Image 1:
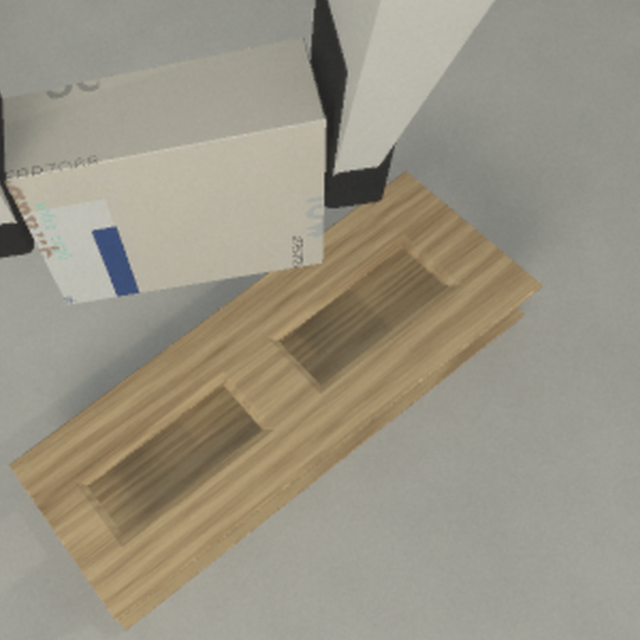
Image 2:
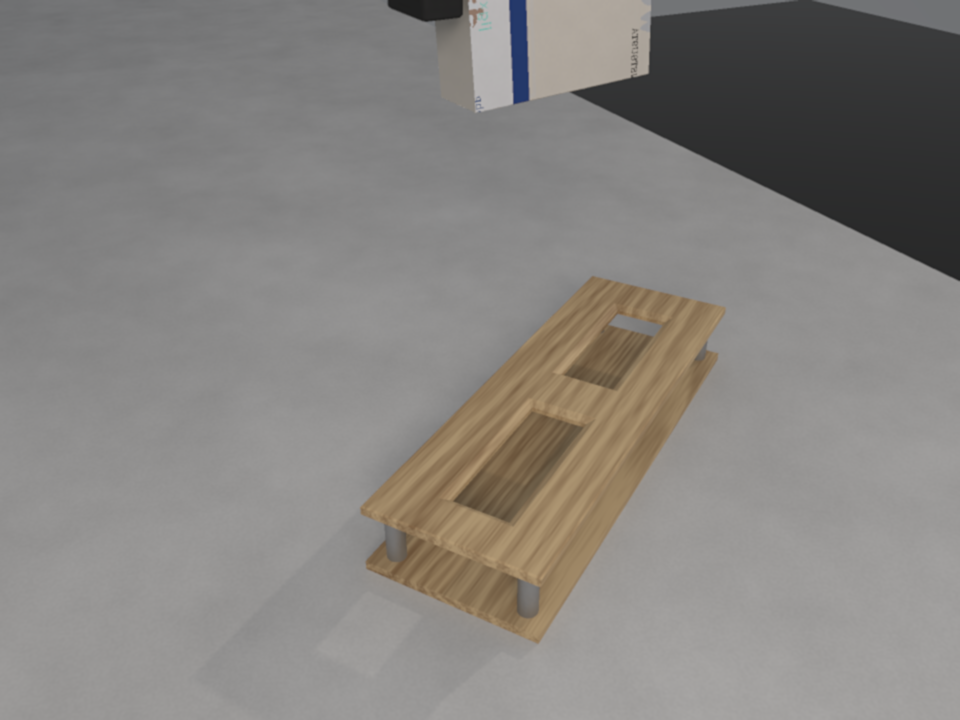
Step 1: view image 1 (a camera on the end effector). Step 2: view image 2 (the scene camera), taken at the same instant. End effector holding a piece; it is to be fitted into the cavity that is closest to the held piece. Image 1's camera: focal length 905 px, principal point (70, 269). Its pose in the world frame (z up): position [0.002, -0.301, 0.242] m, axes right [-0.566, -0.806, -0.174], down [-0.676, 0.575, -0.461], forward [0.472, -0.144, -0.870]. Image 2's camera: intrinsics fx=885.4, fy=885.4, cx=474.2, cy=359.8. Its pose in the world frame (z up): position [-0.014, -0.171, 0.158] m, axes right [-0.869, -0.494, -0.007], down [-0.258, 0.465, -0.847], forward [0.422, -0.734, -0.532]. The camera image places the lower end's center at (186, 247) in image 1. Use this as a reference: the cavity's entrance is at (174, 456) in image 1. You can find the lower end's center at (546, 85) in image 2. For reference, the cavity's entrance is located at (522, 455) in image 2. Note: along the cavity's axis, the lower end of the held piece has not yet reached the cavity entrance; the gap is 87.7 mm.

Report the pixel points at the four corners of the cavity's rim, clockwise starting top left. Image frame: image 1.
(86, 483), (222, 381), (263, 427), (123, 535)
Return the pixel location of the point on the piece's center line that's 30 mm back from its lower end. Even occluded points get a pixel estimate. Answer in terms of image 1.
(161, 140)
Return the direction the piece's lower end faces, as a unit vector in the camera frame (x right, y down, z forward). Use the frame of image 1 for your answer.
[0.22, 0.48, 0.85]
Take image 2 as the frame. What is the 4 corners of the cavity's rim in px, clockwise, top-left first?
(532, 403), (586, 420), (509, 518), (449, 496)
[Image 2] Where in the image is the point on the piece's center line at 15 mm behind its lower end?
(544, 10)
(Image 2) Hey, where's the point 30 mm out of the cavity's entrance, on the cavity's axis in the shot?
(524, 353)
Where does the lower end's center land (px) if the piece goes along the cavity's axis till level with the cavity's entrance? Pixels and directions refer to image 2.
(534, 424)
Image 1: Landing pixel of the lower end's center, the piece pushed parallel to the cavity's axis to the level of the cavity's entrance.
(208, 414)
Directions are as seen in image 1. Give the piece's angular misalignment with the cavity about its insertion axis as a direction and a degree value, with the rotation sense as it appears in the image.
clockwise 31 deg
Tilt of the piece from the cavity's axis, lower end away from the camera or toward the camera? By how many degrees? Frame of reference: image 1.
Toward, 2 degrees
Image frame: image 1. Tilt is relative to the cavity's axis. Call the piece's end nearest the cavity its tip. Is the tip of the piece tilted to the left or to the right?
The tip is tilted to the right.
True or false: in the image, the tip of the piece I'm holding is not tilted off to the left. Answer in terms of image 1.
True
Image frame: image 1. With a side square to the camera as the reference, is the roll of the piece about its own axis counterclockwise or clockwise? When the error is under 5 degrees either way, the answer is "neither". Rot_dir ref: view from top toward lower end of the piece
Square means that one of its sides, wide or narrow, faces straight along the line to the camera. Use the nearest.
neither
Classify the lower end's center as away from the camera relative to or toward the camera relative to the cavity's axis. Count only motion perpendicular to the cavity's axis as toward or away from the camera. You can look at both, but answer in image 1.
Away
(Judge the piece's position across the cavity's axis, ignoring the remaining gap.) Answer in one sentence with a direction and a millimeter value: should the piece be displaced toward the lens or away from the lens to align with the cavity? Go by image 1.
It should be displaced 9.1 mm toward the lens.
